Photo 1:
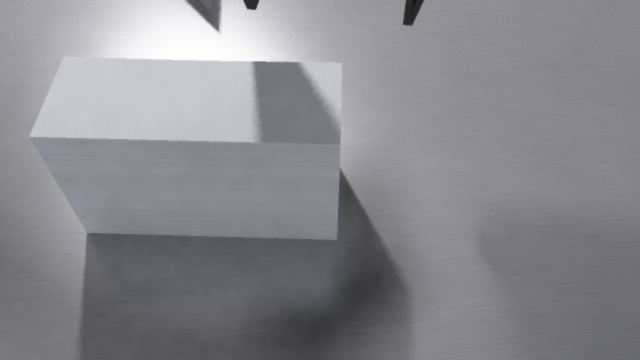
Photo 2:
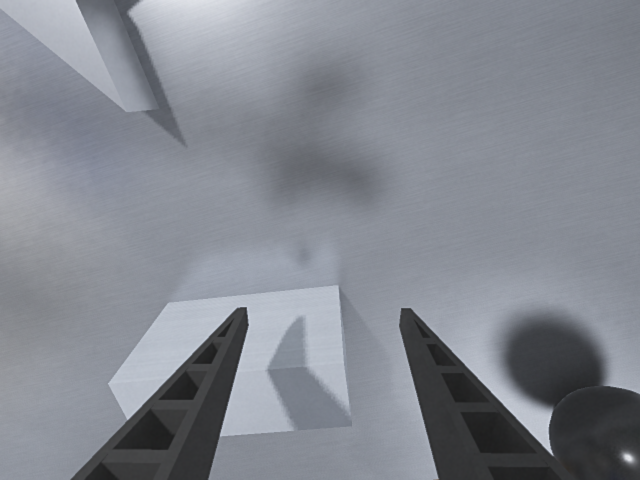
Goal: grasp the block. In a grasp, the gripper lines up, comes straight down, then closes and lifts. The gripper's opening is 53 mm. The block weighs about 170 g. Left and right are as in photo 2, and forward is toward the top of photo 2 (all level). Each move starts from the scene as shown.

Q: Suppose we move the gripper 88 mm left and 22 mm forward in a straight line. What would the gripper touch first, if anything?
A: Nothing

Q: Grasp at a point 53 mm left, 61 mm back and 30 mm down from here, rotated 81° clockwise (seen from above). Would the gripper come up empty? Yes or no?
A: Yes

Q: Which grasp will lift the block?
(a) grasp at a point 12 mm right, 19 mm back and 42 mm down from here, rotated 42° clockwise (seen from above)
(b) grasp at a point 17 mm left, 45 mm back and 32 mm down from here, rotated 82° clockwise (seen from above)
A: (b)

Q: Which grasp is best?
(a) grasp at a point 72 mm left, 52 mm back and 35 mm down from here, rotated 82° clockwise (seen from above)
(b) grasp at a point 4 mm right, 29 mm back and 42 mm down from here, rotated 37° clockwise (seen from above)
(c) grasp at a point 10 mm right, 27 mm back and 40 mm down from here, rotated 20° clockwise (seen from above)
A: (a)

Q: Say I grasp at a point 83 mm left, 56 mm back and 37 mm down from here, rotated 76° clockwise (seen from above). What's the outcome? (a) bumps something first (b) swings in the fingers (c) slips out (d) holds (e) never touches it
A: d

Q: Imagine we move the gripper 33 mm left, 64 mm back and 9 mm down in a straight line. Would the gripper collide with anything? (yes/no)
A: yes

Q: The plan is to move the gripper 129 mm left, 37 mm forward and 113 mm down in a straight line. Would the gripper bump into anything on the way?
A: Yes.

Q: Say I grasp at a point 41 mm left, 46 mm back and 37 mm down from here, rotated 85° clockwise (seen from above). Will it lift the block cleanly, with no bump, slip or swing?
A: Yes

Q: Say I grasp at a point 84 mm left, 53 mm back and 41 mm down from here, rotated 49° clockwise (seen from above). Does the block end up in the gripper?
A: No

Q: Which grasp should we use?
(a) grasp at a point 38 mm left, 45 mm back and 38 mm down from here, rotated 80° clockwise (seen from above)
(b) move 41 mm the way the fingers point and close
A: (a)

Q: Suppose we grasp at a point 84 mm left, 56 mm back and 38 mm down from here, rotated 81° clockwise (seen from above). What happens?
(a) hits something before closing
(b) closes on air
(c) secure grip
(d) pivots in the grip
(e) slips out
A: c
